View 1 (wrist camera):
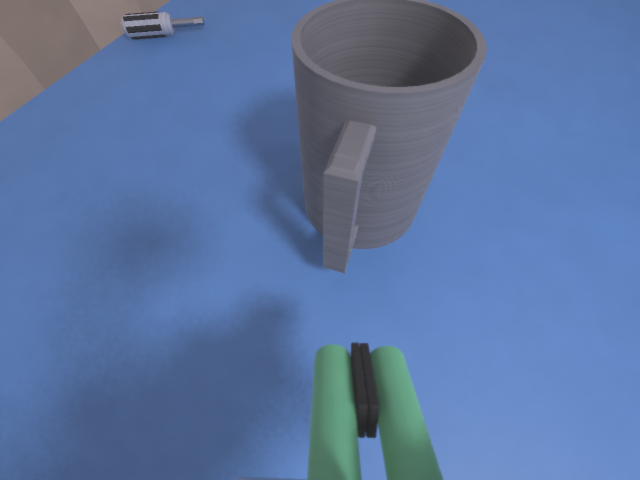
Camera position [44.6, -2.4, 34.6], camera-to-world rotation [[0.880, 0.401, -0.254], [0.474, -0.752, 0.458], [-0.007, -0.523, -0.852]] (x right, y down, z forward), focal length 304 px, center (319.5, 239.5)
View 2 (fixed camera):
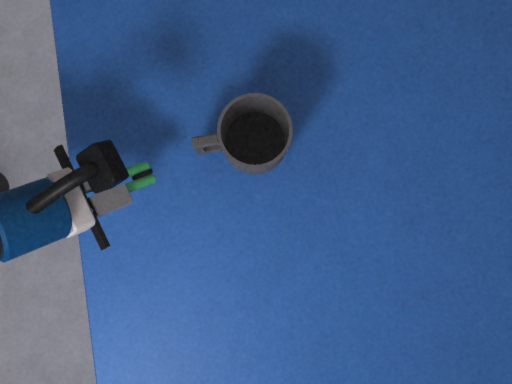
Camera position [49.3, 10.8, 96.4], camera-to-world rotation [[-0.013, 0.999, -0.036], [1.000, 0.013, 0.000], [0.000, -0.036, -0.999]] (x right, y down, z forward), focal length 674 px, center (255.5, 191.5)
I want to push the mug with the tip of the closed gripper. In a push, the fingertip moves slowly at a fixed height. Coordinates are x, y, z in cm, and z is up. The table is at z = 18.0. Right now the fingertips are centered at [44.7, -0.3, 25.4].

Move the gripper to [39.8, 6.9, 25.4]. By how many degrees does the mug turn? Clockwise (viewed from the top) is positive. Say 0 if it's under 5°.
13

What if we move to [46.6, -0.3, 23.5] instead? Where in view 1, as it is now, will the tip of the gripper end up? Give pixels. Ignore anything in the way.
[406, 396]

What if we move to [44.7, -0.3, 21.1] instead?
[346, 375]

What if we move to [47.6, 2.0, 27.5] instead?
[517, 309]
